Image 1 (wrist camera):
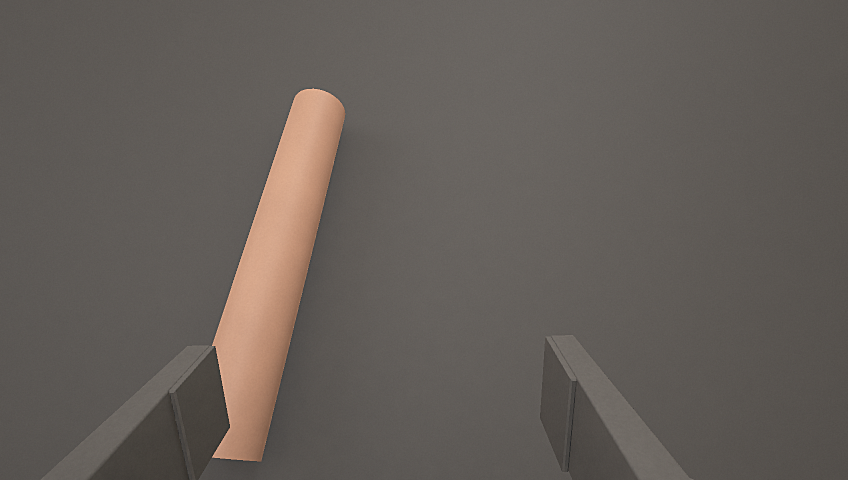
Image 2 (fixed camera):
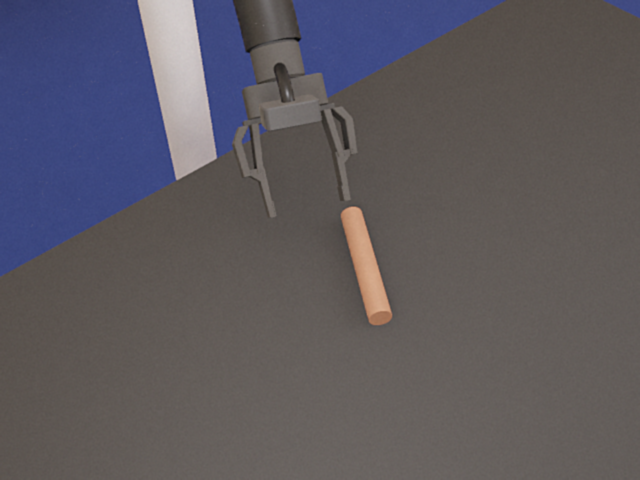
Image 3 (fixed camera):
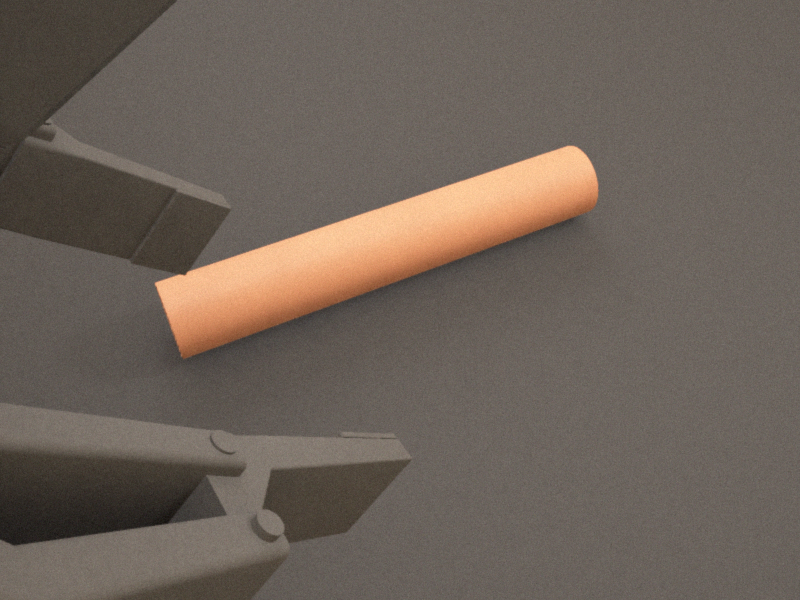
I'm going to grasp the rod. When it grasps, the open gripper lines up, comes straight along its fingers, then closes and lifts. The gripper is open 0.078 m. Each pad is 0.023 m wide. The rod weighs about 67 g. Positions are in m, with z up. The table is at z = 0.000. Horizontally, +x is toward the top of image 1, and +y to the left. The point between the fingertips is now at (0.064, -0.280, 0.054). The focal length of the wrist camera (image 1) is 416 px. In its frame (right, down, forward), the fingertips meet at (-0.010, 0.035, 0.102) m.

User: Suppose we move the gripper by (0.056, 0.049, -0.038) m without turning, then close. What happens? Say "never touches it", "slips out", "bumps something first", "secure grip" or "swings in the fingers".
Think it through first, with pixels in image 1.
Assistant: Open fingertips: (171, 253) and (372, 248)
Their height above the table: 0.016 m
Way in: clear.
The fingers overlap it by 0.024 m from their tips.
Width at the pads: 0.025 m
Once gripped, the pads press on it about 10° from head-on.
Weight: about 67 g
Center of mass: (280, 245)
The pads can hold that.
Answer: secure grip
